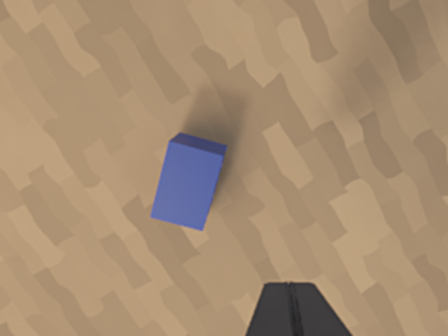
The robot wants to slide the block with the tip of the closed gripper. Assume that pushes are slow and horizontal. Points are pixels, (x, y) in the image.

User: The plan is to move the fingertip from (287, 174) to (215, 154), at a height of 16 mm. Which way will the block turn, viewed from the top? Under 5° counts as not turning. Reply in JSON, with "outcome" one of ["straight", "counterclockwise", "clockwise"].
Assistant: {"outcome": "counterclockwise"}
